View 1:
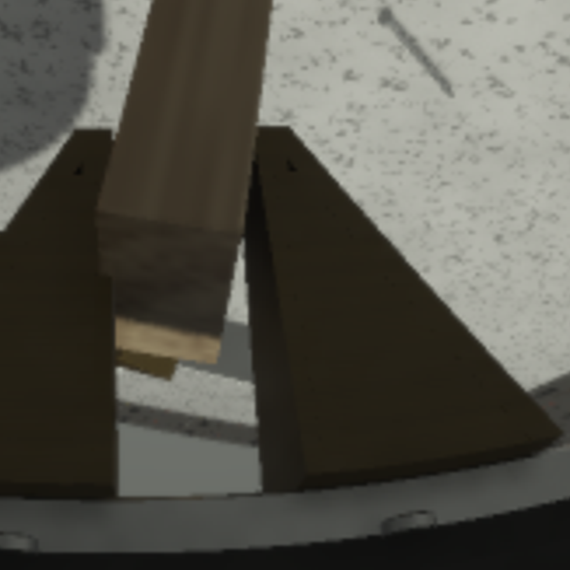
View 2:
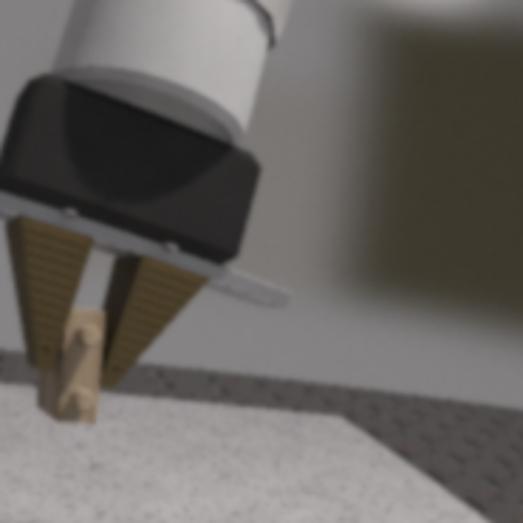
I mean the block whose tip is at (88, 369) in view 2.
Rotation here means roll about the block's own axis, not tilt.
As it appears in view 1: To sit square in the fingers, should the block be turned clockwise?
No
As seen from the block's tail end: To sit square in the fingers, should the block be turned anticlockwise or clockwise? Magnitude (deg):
12° anticlockwise
